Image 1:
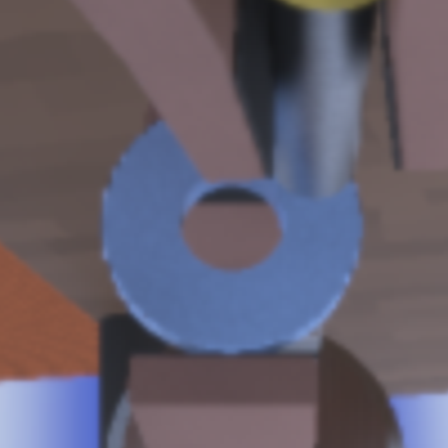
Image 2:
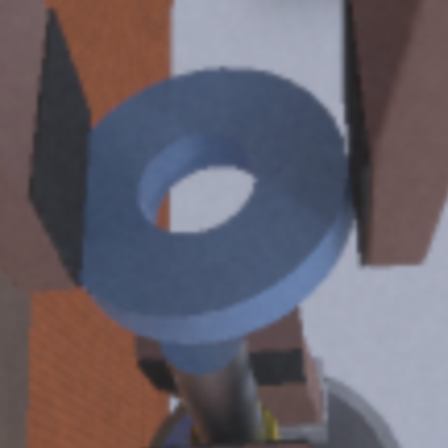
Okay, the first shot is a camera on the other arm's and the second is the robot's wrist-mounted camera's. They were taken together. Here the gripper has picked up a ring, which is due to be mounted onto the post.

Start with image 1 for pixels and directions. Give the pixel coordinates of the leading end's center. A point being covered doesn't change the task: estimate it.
(232, 219)

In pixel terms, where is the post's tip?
(314, 160)

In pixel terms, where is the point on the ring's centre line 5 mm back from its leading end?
(231, 231)

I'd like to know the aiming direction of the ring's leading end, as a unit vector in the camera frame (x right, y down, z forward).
[0.17, -0.24, -0.96]

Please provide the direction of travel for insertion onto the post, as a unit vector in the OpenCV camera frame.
[0.10, -0.38, -0.92]

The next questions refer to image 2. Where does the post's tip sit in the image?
(201, 335)

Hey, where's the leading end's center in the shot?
(211, 214)

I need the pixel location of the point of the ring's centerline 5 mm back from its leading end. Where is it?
(198, 187)

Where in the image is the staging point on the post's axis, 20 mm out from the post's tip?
(174, 248)

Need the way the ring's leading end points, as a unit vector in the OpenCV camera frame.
[0.18, 0.40, 0.90]

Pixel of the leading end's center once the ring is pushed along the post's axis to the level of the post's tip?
(221, 259)

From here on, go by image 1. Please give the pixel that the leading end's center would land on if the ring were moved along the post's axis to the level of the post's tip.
(228, 179)

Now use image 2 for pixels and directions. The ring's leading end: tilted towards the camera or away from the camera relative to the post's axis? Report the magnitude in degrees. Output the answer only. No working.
5° towards

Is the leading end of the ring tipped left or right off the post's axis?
right

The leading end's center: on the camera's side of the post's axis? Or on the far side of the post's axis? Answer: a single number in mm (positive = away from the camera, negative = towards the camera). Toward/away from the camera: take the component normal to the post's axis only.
8.6

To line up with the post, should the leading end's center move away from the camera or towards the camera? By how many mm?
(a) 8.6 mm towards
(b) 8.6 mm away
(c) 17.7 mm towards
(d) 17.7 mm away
a
